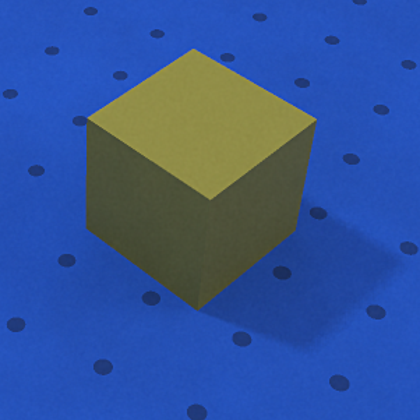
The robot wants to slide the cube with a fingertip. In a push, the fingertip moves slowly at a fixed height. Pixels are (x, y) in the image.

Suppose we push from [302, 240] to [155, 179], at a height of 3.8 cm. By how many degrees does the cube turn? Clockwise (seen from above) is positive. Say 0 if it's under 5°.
44
